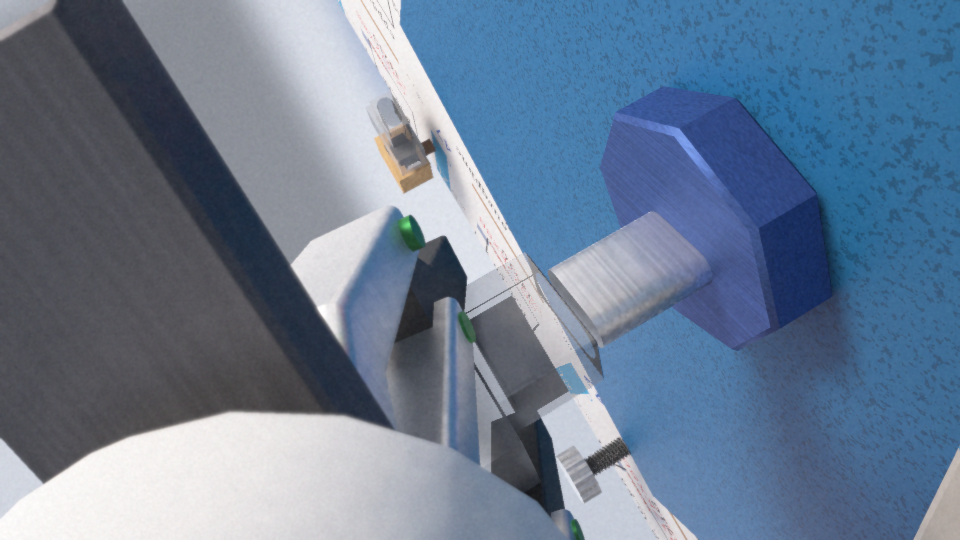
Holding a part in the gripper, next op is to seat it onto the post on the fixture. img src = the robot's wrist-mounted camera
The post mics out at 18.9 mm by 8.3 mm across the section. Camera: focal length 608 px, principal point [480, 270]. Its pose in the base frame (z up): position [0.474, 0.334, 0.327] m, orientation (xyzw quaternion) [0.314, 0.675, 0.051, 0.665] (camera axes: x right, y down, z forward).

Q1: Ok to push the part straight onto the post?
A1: Yes. It's lined up and straight, so push it straight on.

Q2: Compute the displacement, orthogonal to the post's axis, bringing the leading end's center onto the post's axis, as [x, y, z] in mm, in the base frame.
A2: [0.0, -0.1, 0.0]

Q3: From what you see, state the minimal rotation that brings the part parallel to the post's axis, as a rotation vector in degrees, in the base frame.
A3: [0, 0, 0]

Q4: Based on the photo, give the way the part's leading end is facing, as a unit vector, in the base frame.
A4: [0.00, 0.00, -1.00]

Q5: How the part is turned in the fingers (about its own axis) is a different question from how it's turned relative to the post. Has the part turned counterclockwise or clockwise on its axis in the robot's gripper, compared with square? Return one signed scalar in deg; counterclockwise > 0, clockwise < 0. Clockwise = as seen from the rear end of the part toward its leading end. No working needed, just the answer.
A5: -30.4
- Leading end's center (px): [564, 313]
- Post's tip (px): [574, 307]
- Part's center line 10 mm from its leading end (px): [517, 341]
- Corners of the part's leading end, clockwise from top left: [524, 249], [598, 342], [605, 381], [537, 291]
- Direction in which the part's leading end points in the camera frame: [0.86, -0.49, 0.11]
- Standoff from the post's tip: 2 mm
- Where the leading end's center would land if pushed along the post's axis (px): [574, 308]
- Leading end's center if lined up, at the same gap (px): [563, 313]
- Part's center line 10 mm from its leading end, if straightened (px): [517, 341]
